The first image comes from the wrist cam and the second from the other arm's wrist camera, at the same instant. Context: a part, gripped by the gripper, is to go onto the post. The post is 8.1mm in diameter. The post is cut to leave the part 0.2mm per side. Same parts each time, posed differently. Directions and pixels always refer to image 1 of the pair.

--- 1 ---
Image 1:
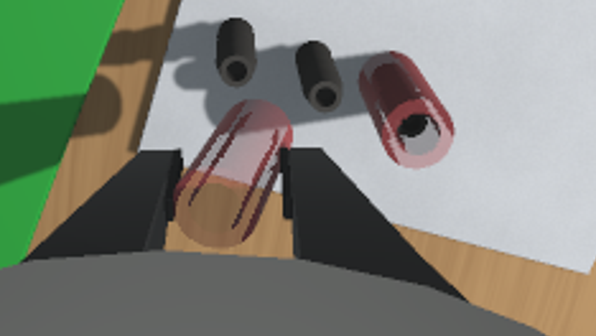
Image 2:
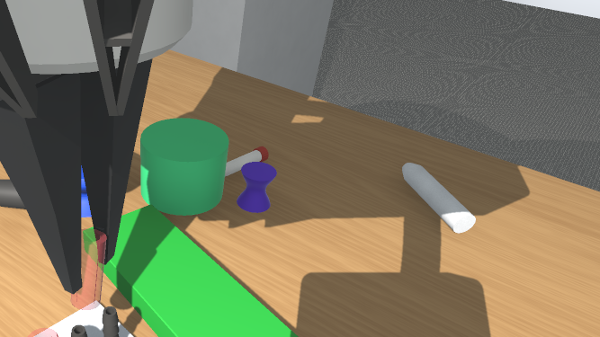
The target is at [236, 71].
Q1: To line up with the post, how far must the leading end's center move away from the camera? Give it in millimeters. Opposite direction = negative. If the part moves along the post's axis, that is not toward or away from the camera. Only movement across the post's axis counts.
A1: -11.3
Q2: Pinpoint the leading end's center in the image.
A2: [256, 133]
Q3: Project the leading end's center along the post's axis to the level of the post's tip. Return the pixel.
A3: [256, 127]

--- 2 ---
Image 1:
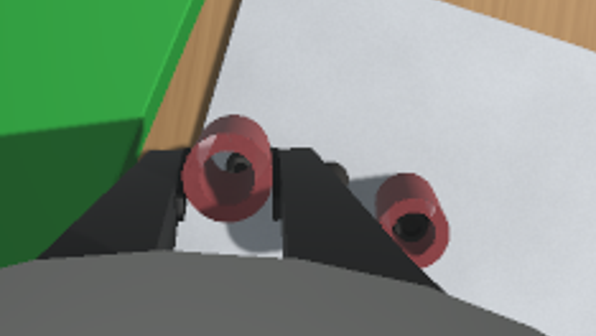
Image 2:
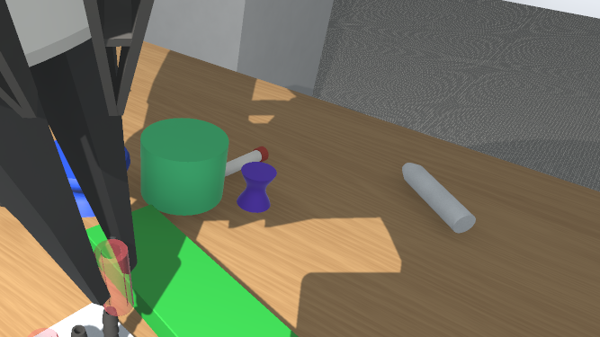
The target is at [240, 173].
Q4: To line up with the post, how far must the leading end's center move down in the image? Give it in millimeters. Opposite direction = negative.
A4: 5.3
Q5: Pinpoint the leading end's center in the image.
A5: [233, 150]
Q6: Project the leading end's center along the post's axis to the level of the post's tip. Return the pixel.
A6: [238, 146]

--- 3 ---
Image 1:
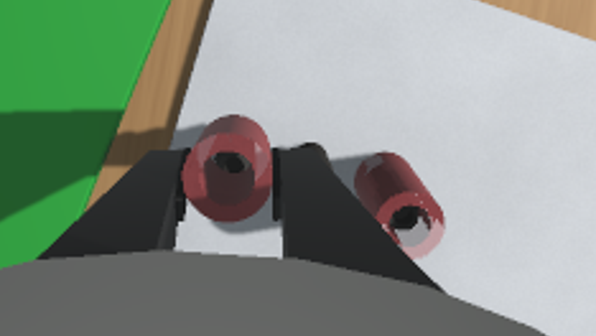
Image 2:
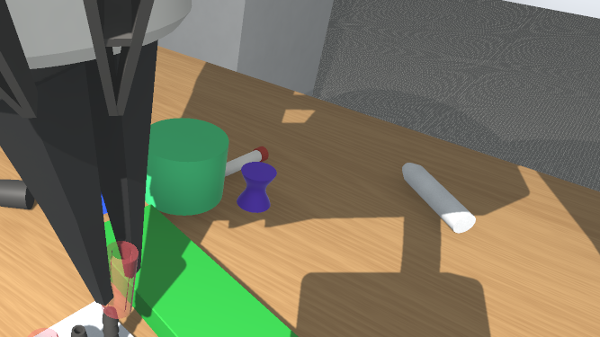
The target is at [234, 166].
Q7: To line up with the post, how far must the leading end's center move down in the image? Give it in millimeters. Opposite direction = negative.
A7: 4.4
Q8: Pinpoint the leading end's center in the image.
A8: [233, 150]
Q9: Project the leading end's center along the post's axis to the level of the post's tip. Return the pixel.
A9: [234, 144]
